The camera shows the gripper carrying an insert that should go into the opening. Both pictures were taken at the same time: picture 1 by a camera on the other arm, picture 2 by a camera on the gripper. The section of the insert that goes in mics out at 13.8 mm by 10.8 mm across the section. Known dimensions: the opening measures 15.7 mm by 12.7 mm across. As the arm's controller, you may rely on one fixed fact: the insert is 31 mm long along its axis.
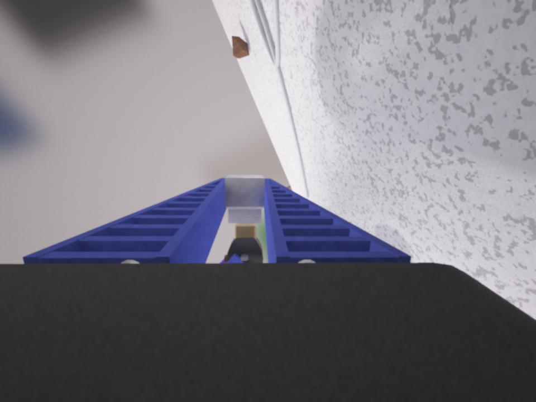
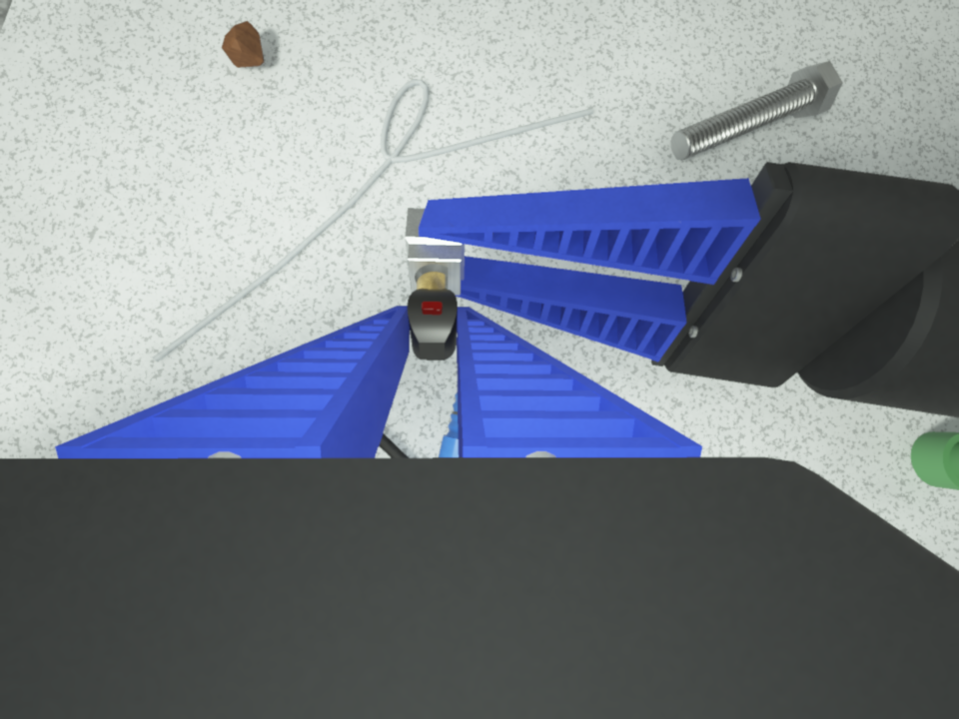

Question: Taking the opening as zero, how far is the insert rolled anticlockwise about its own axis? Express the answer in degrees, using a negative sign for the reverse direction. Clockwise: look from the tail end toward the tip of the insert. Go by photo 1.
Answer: 0
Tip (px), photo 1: (245, 224)
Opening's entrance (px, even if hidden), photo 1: (245, 220)
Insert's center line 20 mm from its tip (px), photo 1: (245, 255)
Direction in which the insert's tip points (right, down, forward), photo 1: [0.01, -1.00, -0.09]
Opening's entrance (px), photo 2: (435, 278)
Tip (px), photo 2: (434, 283)
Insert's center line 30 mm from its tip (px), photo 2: (432, 348)
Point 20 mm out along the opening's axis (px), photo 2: (433, 319)
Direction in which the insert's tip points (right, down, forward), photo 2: [-0.02, -0.84, 0.54]
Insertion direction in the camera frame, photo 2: [-0.02, -0.84, 0.54]
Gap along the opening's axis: 3 mm
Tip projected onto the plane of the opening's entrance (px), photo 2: (435, 278)
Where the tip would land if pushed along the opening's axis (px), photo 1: (245, 220)
